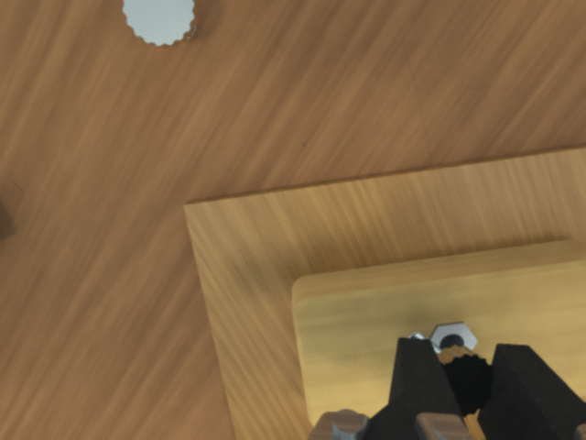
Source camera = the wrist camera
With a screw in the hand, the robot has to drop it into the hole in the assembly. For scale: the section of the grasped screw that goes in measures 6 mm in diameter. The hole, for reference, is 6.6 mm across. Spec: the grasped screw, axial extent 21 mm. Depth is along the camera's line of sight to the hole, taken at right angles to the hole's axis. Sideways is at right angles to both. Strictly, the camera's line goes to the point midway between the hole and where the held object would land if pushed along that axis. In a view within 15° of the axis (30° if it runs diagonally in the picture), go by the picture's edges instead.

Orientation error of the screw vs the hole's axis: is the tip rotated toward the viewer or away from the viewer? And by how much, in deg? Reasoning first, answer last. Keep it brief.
Tip at [415, 342]
20 mm back along its center line: [460, 382]
If it were straight, that would be at [445, 396]
The difference has a component of 3.8 px toward the viewer
At about 3.84 px/mm, that's 3.8 / 3.84 = 1.0 mm
Its rear end leans asin(1.0 / 20) = 3° that way, so its tip points away from the viewer
So: 3° away
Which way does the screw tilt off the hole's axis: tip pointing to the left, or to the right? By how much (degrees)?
13° left
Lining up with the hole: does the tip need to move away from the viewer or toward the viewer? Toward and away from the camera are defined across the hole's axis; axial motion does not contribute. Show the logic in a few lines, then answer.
Tip at [415, 342], hole at [451, 344]
Gap along the axis ≈ 0.8 mm
Pushed straight in, it lands at [414, 341]
Its miss has a component of 20.7 px toward the viewer
Scale that way ≈ 3.21 px/mm
Offset = 20.7 / 3.21 = 6.4 mm
So: Away
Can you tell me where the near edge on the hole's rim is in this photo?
[446, 335]
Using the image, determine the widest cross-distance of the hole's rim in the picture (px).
25
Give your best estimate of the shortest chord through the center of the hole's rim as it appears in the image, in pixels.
21
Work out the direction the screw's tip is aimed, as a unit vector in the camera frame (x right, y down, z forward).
[-0.18, -0.12, 0.98]
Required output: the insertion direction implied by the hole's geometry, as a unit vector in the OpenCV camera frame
[-0.02, -0.29, 0.96]
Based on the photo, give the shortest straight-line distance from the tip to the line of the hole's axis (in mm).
10.1
